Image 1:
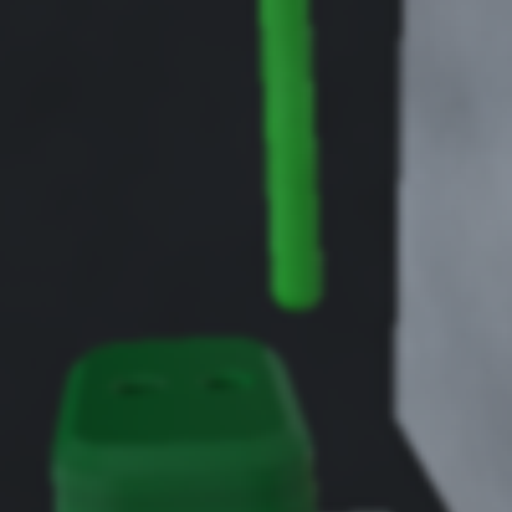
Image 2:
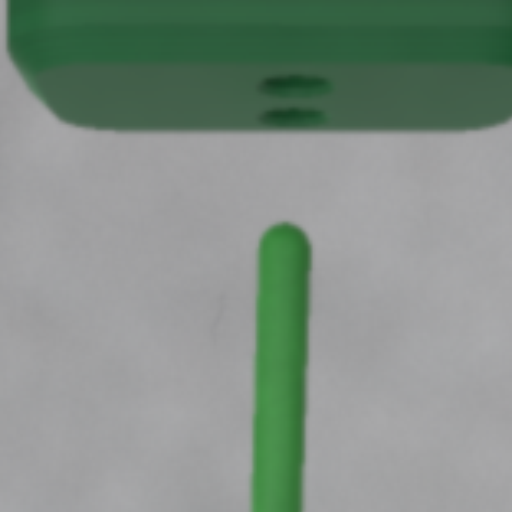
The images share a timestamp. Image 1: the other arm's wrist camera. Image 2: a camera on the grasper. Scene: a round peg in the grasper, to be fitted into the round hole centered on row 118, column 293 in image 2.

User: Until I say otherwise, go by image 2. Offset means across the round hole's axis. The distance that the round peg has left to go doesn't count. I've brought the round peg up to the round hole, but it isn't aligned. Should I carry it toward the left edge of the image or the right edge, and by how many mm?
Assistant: The right edge, 0.6 mm

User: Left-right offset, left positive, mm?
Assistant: 0.6 mm

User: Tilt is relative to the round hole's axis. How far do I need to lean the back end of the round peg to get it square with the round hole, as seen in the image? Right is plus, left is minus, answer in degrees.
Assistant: 2°

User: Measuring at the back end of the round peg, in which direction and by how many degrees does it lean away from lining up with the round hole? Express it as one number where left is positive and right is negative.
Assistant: +2°

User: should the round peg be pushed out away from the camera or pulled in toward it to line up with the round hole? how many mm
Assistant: pulled in toward the camera, 7.8 mm

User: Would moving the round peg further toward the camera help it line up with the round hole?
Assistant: Yes

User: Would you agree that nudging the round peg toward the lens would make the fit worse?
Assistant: No
